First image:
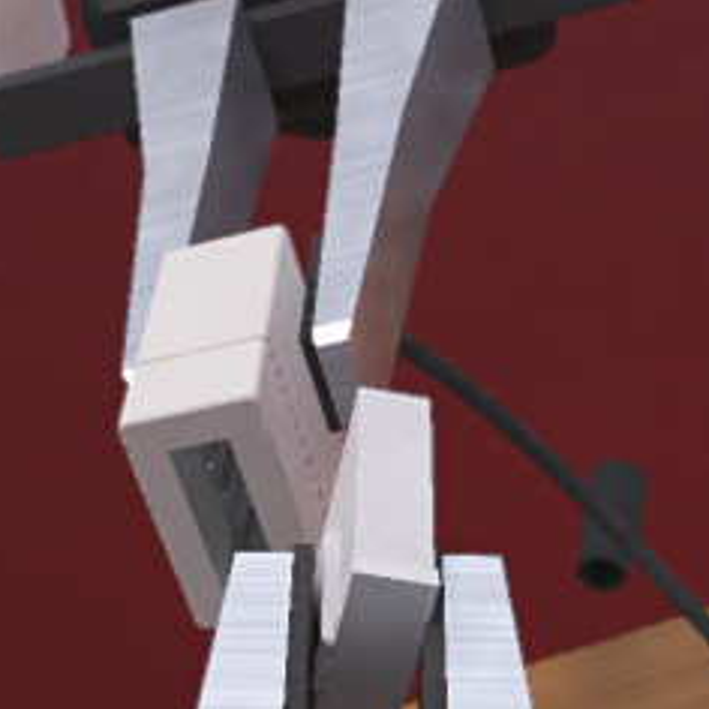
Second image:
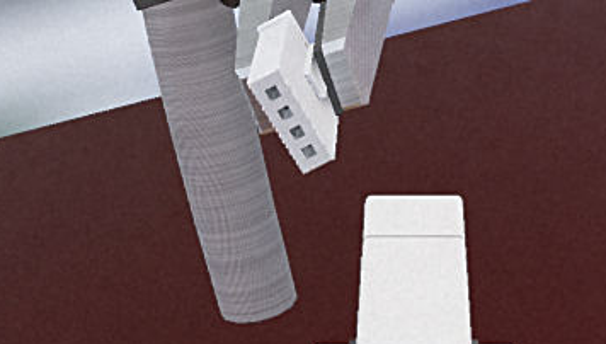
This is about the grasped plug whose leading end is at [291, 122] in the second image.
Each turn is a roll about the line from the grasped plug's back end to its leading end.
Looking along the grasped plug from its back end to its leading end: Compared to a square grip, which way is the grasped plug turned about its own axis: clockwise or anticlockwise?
clockwise
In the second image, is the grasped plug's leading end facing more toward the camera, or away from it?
toward
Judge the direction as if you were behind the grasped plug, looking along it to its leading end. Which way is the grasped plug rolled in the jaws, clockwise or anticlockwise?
clockwise
